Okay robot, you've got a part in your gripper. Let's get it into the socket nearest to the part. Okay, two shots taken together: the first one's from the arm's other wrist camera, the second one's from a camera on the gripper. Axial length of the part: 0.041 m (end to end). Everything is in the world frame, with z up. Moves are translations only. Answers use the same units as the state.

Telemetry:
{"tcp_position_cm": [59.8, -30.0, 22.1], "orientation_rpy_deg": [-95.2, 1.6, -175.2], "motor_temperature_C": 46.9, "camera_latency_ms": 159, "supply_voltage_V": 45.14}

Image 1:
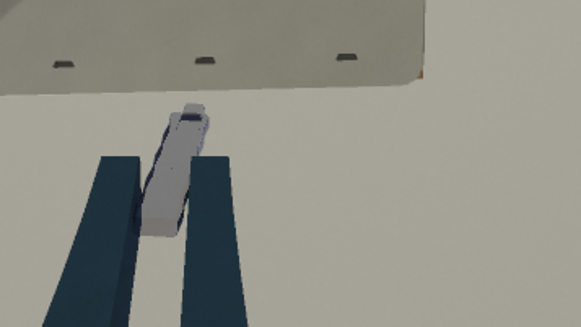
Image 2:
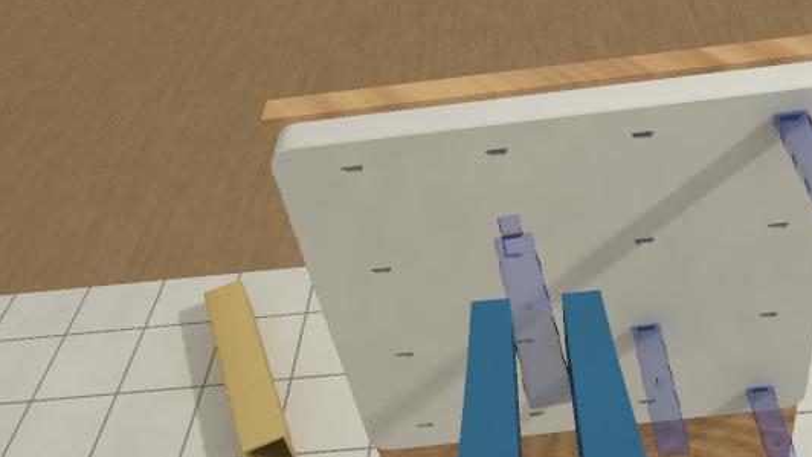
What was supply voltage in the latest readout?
45.14 V
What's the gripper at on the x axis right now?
59.8
